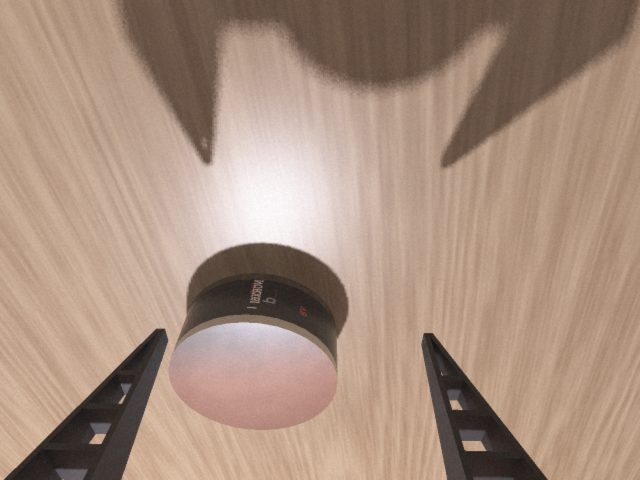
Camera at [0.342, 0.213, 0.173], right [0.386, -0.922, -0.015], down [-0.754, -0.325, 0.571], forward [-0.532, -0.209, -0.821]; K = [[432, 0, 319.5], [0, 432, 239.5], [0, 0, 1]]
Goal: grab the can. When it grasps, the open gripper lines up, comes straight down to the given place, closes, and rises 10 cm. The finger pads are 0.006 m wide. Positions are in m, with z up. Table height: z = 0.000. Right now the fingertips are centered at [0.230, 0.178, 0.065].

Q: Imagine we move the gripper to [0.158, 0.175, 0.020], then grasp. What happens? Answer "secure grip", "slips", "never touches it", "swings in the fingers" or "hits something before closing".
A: secure grip

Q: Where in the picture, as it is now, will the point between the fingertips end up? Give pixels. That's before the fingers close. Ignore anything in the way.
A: [256, 360]

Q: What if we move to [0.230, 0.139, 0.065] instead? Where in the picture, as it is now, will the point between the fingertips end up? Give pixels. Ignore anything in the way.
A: [389, 365]

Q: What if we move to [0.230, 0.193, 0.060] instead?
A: [255, 314]

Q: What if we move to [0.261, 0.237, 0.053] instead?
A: [154, 194]

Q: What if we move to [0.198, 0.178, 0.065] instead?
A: [266, 387]

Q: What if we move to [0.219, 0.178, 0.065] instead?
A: [282, 354]

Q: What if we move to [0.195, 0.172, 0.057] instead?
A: [278, 379]

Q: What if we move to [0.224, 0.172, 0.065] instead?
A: [303, 351]

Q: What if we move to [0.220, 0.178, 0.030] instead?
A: [291, 291]
